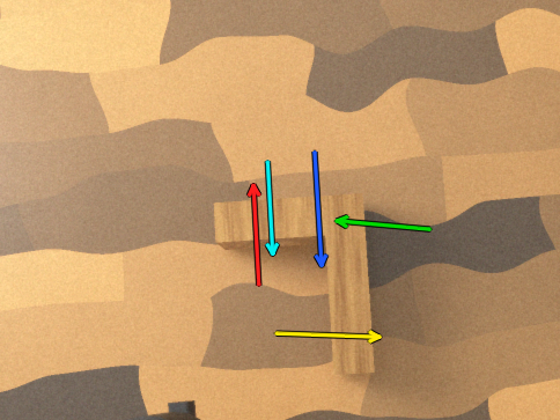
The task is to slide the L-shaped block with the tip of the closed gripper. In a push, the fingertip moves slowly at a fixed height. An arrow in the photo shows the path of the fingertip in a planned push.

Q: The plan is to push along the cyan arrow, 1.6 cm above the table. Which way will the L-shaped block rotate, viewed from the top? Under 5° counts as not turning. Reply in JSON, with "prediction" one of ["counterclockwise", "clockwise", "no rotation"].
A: {"prediction": "counterclockwise"}
